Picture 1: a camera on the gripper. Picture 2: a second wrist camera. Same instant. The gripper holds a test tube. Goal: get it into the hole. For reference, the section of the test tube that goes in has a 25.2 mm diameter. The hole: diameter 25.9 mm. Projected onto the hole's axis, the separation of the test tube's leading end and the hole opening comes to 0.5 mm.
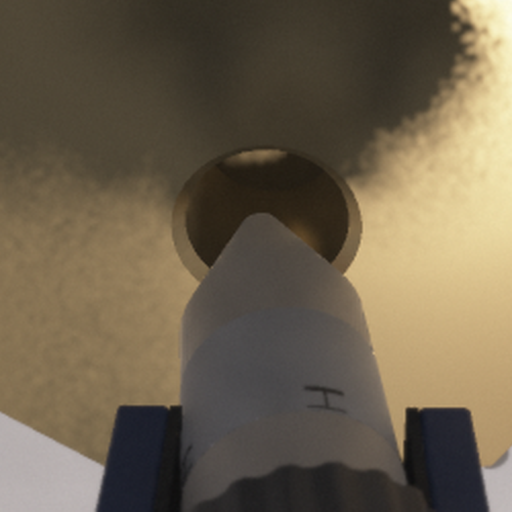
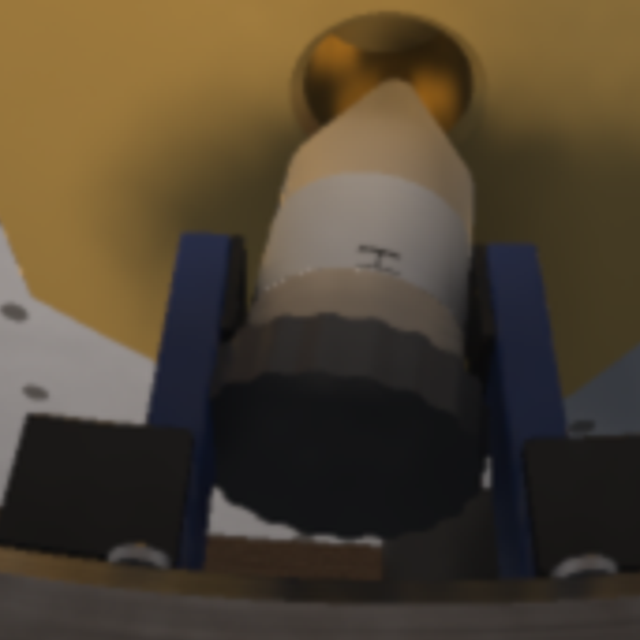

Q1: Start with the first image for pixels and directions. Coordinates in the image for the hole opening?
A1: [266, 228]

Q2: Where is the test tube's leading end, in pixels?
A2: [260, 229]

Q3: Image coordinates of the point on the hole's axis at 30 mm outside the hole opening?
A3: [259, 365]

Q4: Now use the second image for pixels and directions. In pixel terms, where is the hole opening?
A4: [388, 94]

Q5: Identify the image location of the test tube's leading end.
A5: [395, 96]

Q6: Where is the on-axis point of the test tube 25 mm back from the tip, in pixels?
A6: [377, 204]

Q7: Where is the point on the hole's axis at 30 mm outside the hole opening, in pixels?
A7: [392, 228]

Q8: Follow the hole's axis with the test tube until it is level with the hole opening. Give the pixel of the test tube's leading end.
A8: [395, 94]

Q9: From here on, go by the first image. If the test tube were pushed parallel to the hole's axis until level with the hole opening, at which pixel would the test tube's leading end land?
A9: [260, 228]

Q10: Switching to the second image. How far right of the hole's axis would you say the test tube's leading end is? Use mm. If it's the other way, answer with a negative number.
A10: +1.0

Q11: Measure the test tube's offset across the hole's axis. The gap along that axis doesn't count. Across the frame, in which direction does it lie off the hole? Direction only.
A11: right

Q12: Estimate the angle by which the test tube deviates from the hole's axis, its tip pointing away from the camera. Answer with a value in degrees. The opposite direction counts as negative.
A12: +1

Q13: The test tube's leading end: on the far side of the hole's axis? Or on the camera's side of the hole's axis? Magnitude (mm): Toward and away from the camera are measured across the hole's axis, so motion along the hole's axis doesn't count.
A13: 0.2 mm to the far side

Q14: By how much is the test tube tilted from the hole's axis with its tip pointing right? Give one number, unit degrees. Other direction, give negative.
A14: +7
